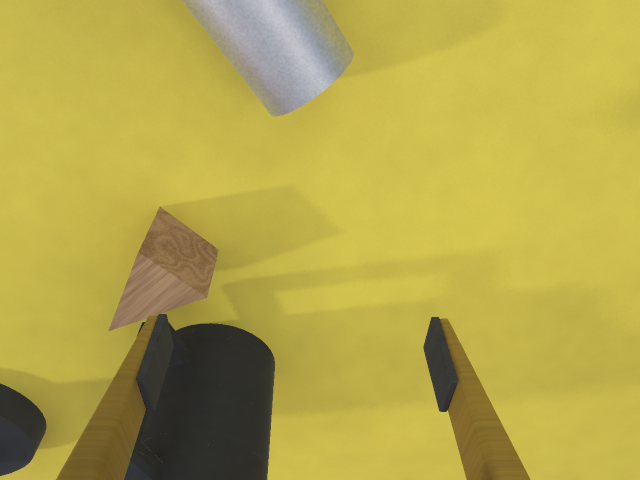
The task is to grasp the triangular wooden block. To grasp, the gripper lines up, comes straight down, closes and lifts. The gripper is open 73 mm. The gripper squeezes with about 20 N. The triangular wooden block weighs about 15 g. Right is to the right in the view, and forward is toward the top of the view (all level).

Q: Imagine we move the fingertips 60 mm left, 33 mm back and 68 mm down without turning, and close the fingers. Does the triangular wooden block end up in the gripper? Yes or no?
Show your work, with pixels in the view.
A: Open fingertips: [85, 264] and [251, 266]
Their height above the table: 14 mm
Way in: clear.
The fingers overlap it by 18 mm from their tips.
Width at the pads: 37 mm
Once gripped, the pads press on it about 15° from head-on.
Weight: about 15 g
Center of mass: [160, 270], 6 mm horizontally from the middle of where it's gripped
The pads can hold that.
Answer: Yes
